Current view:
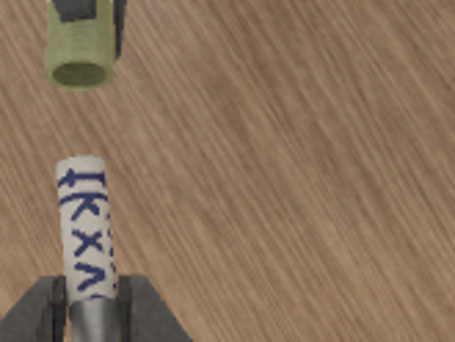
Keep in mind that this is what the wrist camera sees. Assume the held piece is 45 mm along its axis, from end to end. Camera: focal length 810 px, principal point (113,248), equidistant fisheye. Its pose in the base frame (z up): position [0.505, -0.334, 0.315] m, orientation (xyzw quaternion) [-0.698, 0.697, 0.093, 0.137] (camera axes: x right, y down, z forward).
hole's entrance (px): (79,74)
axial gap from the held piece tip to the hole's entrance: 0.023 m
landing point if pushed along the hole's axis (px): (80,69)
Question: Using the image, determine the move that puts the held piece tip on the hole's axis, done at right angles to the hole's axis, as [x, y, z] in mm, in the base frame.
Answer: [-0.6, 1.1, -2.4]
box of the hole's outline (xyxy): [52, 61, 107, 87]
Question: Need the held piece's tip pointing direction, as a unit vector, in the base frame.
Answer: [0.97, 0.18, -0.18]
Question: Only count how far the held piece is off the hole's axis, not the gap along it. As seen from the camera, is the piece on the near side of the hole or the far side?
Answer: near
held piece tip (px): (79,163)
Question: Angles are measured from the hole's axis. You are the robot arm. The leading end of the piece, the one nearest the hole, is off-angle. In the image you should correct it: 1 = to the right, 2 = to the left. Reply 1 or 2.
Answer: 1
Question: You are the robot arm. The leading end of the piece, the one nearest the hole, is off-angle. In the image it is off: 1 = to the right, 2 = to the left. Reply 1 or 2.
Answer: 2
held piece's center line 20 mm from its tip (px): (88,251)
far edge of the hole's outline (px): (79,87)
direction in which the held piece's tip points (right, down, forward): [-0.10, -0.95, 0.28]
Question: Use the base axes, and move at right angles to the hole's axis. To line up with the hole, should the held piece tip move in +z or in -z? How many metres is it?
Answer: 0.002 m -z
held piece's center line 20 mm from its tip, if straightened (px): (79,251)
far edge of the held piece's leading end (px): (79,172)
